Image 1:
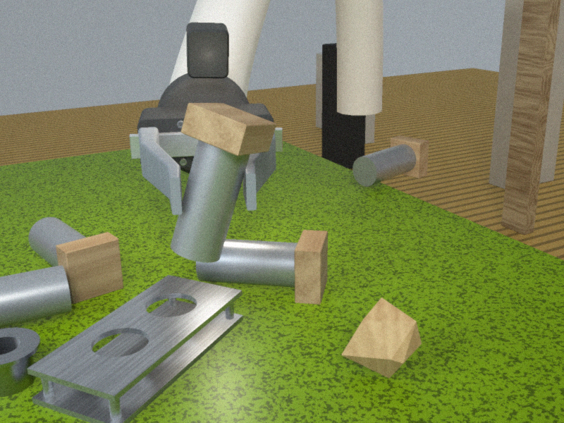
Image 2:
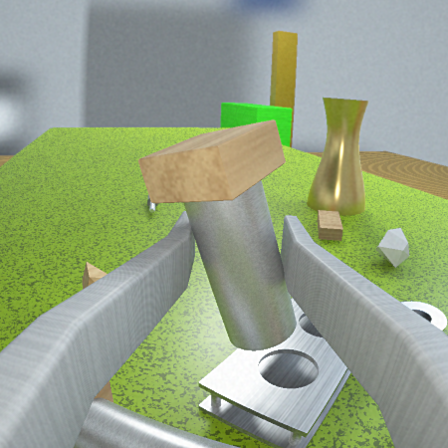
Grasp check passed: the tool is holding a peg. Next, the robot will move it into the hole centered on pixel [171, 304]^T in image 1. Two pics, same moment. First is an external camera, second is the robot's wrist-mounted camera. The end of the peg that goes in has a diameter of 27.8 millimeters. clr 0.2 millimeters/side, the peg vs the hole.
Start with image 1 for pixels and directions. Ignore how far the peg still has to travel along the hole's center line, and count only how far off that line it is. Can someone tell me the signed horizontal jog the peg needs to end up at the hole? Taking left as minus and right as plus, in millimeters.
-15.1 mm
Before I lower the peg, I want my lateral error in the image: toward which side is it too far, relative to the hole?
The right.
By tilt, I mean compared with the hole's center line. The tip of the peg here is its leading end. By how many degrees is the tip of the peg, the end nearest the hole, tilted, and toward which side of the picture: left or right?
18° to the left
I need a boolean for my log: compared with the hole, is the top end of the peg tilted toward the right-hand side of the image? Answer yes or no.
yes
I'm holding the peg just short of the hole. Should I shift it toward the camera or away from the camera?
I should shift it toward the camera.
